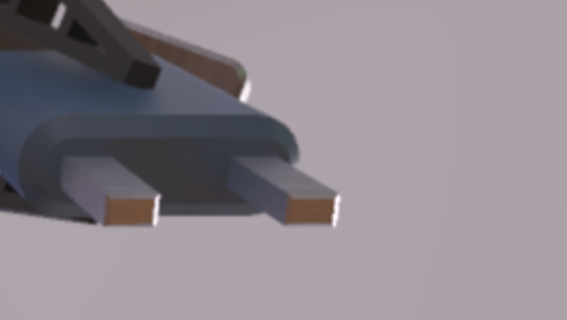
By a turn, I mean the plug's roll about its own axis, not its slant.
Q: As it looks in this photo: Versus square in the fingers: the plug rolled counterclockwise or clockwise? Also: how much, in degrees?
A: Counterclockwise, 19°
